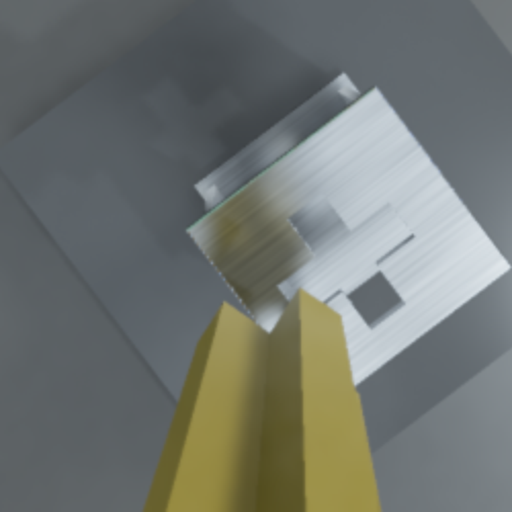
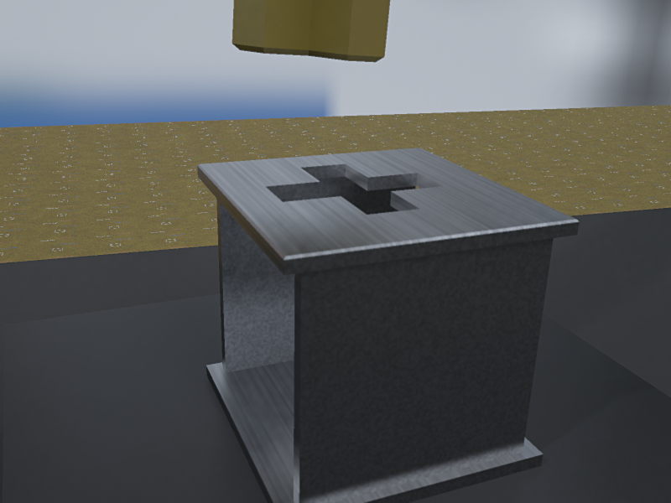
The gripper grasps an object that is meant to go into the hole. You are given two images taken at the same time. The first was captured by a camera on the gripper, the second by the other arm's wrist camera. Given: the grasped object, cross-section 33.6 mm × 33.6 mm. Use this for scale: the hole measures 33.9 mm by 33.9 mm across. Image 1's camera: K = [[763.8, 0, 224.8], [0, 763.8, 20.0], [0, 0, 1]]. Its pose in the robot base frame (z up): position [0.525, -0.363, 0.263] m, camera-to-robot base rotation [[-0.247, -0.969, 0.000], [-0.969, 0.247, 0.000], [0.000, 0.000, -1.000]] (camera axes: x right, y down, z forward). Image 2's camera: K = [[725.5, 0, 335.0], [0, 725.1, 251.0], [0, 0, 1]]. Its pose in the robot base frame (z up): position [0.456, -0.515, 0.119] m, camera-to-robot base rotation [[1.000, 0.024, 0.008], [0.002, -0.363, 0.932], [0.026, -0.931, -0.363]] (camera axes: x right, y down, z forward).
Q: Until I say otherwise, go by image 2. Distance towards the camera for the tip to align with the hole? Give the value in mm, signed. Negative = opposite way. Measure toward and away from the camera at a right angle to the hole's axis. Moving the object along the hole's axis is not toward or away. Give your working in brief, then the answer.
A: Image 2: tip at (310, 55), hole at (355, 186)
Image 1: tip at (277, 365), hole at (346, 261)
Let g be the gap along the axis, d the offset away from image 2's camera, and s the offset to the right in image 2
s ≈ -9.8 mm
In image 2 it looks 27.7 mm out along the axis: 0.96 g + 0.28 d + 0.01 s = 27.7
In image 1 it looks -23.0 mm across the axis (right is positive): -0.98 d + 0.21 s = -23.0
Solving: g = 22.7 mm, d = 21.4 mm
Answer: 21.4
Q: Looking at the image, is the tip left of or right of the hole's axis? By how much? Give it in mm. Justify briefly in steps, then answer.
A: Tip at (310, 55), hole at (355, 186)
Gap along the axis ≈ 22.7 mm
Pushed straight in, it lands at (309, 158)
Its miss has a component of 46.3 px left
Scale that way ≈ 4.71 px/mm
Offset = 46.3 / 4.71 = 9.8 mm
Answer: 9.8 mm left
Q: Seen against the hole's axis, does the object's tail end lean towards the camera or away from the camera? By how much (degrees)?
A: 4 degrees away
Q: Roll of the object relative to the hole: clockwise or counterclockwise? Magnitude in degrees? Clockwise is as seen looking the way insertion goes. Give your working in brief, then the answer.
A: Across its tip, its midline runs from (251, 51) to (361, 57)
Matched to the hole, that would run from (239, 50) to (375, 59)
So it's rolled about 20° counterclockwise
Answer: 20 degrees counterclockwise
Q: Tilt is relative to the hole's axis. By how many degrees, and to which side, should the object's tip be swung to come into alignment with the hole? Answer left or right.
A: 3 degrees, right
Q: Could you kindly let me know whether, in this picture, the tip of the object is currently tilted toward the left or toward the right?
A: The tip is tilted toward the left.
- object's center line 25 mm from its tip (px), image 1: (274, 422)
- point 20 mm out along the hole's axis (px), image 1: (361, 290)
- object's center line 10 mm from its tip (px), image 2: (313, 6)
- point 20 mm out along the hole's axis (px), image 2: (358, 84)
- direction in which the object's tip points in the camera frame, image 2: [-0.08, 0.95, 0.29]
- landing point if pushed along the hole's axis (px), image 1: (271, 322)
